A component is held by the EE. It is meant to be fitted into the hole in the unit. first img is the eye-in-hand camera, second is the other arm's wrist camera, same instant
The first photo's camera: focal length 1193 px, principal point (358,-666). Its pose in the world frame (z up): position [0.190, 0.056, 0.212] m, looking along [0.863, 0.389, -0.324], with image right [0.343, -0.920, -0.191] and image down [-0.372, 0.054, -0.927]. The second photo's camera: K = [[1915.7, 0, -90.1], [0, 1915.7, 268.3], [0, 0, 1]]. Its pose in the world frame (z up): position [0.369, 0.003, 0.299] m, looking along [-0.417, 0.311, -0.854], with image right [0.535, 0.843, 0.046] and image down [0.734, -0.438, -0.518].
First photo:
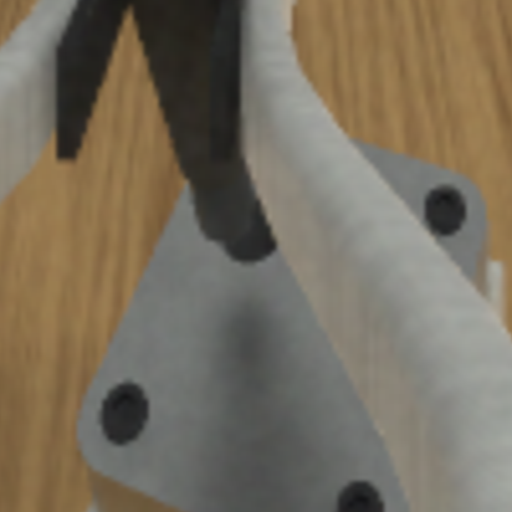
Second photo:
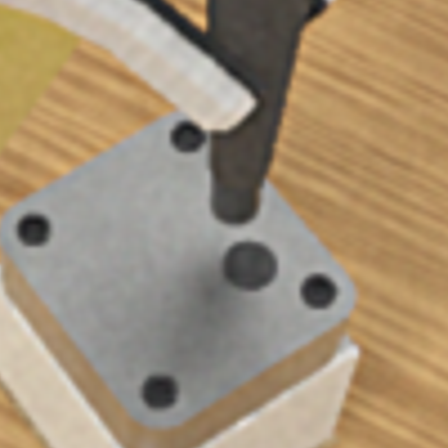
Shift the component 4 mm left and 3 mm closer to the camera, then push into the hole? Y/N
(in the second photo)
No. That move goes the wrong way. Shift the component 4 mm right and 3 mm closer to the camera. Then push it straight in.
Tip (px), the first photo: (227,211)
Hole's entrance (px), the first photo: (252,227)
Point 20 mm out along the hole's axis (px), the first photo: (236,123)
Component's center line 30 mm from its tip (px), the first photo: (194,49)
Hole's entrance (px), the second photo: (250,265)
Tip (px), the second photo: (234,205)
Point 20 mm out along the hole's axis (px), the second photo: (262,200)
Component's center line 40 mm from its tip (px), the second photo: (252,45)
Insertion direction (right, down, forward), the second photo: [0.07, 0.45, 0.89]
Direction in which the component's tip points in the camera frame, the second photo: [0.09, 0.48, 0.87]
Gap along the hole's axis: 11 mm
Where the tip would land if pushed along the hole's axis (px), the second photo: (228,241)
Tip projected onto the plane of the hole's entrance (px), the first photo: (236,269)
